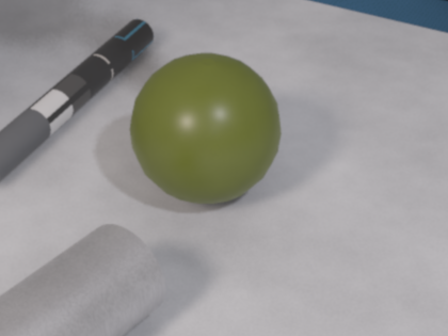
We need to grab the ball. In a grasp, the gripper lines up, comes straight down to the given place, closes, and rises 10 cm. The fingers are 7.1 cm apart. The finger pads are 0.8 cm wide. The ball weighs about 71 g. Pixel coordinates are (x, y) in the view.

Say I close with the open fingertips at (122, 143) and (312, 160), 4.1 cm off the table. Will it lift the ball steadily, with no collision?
No
